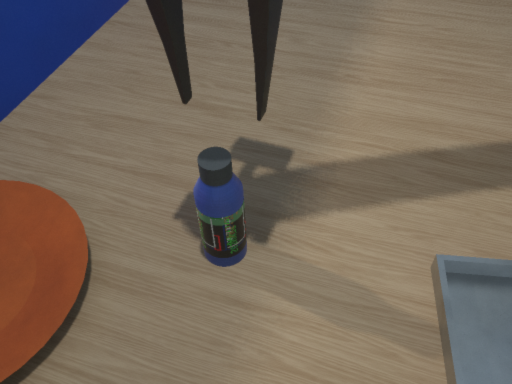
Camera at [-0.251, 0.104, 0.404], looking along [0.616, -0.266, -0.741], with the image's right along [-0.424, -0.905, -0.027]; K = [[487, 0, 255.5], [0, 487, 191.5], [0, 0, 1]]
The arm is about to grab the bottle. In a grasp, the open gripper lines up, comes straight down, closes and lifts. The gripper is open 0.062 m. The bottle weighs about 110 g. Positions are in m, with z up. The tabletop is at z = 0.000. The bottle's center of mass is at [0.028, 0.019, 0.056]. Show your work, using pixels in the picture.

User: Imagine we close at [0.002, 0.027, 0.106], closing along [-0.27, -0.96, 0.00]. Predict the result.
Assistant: Open fingertips: [181, 204] and [257, 193]
Their height above the table: 0.106 m
Way in: clear.
Between the pads: nothing. They close 0.007 m to the side of it.
Answer: The fingers miss it, and close on air.
